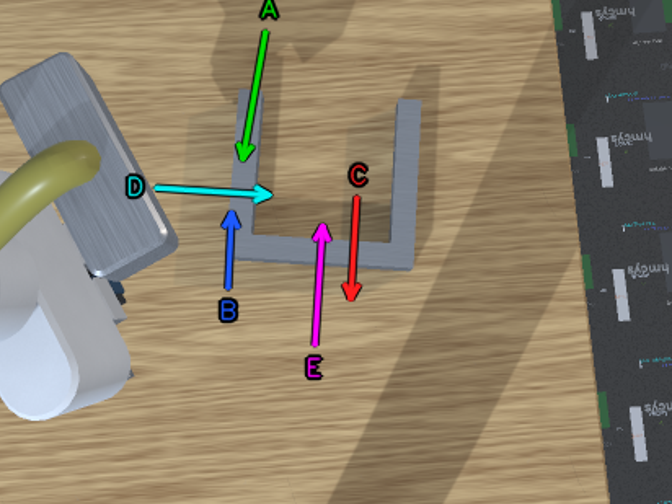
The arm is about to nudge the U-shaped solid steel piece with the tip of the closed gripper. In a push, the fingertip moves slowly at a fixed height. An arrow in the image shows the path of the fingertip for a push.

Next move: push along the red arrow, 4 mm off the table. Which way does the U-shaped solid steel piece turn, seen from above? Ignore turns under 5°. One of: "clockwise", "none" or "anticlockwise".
clockwise
